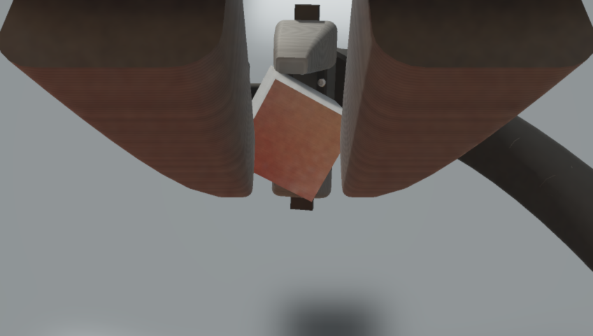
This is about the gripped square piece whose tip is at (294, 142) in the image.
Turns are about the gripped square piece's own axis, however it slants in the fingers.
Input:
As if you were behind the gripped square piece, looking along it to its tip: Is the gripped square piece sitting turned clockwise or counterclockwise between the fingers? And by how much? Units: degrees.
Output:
Counterclockwise, 28°
